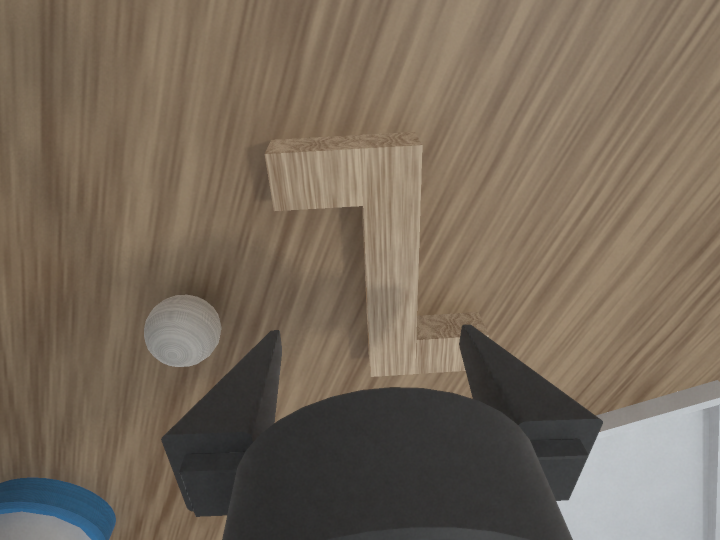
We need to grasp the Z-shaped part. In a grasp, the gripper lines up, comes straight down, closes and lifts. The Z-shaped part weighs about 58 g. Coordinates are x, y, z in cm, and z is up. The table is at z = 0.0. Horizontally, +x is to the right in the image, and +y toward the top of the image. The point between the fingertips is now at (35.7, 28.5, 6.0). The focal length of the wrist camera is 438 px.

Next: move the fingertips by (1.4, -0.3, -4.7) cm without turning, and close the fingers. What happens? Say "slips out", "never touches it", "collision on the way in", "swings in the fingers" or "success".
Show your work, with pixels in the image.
Open fingertips: (320, 279) and (464, 275)
Their height above the table: 1.2 cm
Way in: clear.
The fingers overlap it by 0.7 cm from their tips.
Width at the pads: 2.4 cm
Once gripped, the pads press on it head-on.
Weight: about 58 g
Center of mass: (390, 268), 0.3 cm horizontally from the middle of where it's gripped
The pads can hold that.
Answer: success
